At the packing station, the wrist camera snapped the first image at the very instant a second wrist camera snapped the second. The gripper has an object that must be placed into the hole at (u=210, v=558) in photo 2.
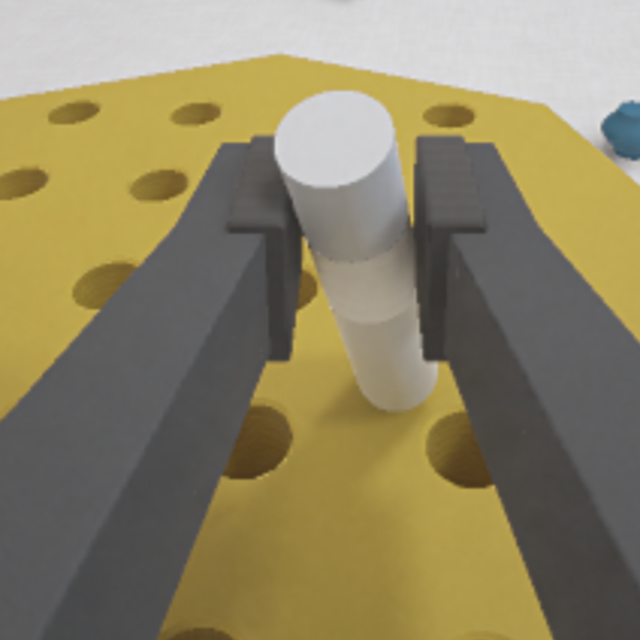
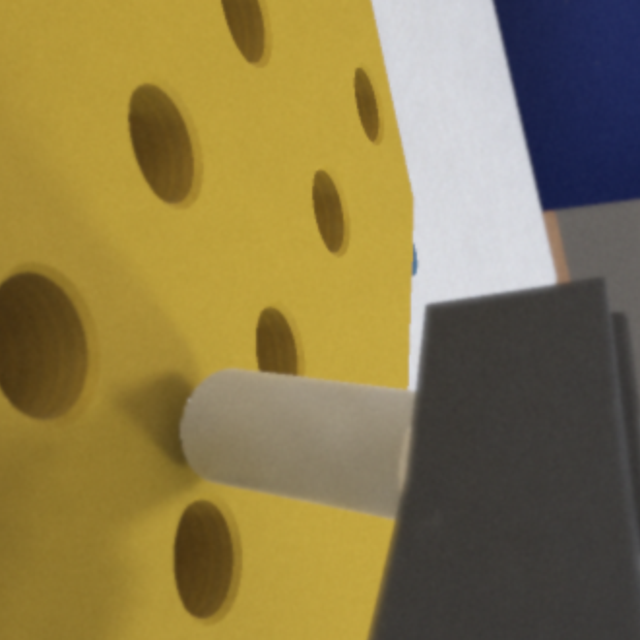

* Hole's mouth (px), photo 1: [470, 444]
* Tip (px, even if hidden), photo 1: [397, 371]
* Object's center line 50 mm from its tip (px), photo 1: [353, 209]
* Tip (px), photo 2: [222, 425]
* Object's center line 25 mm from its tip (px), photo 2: [384, 451]
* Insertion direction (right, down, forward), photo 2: [-0.98, 0.10, 0.17]
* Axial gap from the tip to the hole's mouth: 3.9 mm
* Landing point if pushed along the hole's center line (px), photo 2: [193, 428]
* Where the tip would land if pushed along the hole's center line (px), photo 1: [397, 388]
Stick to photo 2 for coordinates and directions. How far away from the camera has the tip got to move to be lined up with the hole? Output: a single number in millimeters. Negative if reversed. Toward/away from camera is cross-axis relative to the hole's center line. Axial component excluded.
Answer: 2.0
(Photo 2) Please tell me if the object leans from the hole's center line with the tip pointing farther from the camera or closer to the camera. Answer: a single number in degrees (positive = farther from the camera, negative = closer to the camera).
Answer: 18
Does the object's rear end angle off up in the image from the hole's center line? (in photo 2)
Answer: No
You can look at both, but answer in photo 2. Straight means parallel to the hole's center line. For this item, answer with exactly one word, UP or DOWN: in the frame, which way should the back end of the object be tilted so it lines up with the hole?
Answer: UP
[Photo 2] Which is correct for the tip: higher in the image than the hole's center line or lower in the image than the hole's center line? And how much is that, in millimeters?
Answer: Higher, 16.1 mm
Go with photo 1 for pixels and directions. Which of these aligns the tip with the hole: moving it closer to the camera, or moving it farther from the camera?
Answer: Closer
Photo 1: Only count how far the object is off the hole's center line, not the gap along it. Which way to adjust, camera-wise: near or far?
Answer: Near.
